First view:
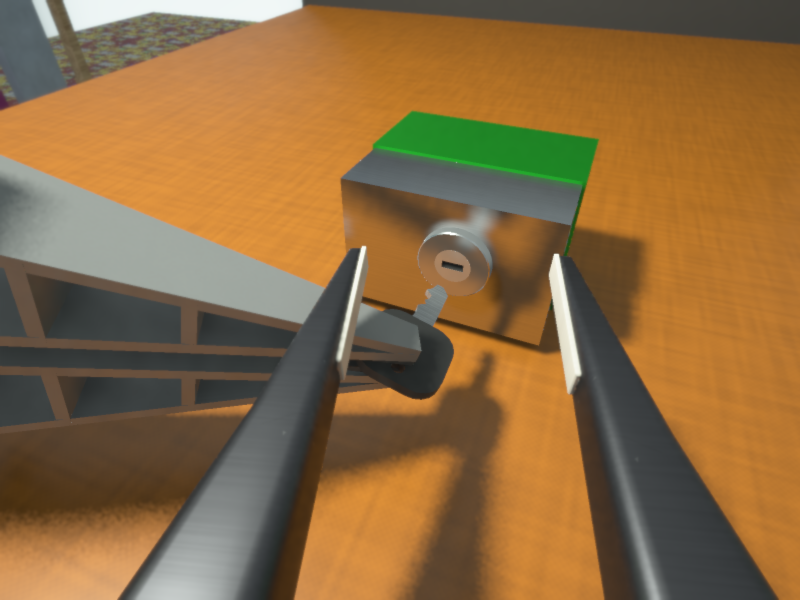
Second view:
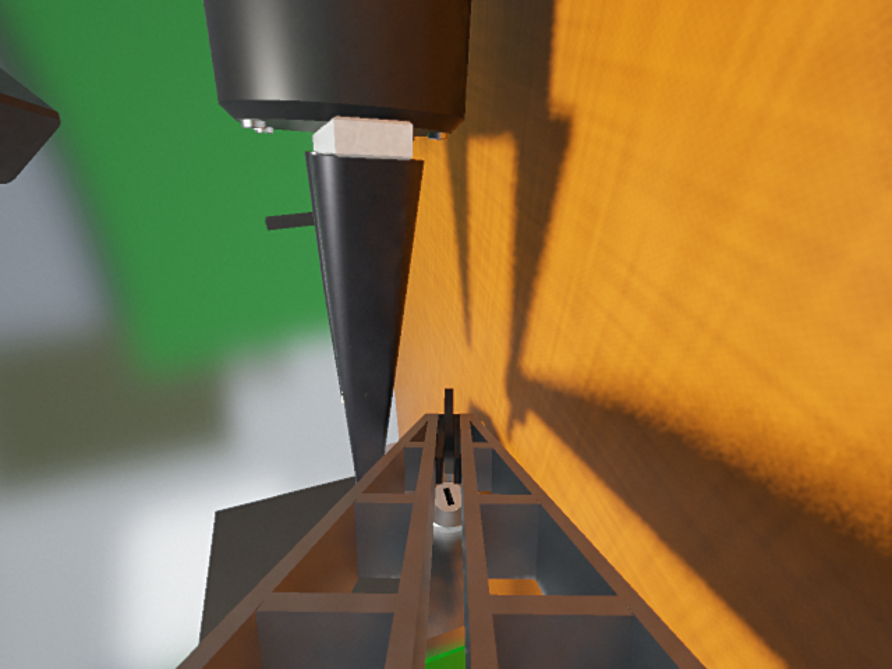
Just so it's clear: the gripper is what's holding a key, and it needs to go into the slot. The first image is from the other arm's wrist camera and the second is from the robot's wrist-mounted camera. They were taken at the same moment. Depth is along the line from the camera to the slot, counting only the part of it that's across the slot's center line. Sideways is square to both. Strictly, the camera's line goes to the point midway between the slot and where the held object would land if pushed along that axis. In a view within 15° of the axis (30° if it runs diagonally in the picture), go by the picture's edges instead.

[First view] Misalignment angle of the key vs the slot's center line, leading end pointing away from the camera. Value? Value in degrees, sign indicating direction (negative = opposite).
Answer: 2
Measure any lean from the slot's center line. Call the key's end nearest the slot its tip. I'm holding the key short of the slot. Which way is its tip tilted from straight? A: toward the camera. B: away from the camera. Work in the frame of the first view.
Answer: B
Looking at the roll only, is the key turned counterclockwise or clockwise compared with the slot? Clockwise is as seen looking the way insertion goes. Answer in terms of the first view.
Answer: Clockwise
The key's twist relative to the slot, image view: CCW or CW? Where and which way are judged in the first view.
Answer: CW
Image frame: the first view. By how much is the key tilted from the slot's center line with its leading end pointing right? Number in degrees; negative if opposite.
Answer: -1
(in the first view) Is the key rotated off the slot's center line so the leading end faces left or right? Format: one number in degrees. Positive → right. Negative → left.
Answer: -1
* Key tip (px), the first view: (439, 288)
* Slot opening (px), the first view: (452, 266)
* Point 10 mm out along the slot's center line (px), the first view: (443, 282)
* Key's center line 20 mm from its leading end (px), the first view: (419, 325)
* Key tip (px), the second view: (449, 479)
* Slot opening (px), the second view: (448, 496)
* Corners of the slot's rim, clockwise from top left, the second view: (442, 488), (449, 487), (454, 504), (448, 506)
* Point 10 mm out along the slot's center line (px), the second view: (449, 484)
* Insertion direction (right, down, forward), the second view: [-0.02, 0.75, 0.66]
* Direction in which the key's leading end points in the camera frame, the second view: [0.01, 0.76, 0.64]
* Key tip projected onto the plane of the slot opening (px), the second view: (448, 496)
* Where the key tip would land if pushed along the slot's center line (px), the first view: (452, 266)
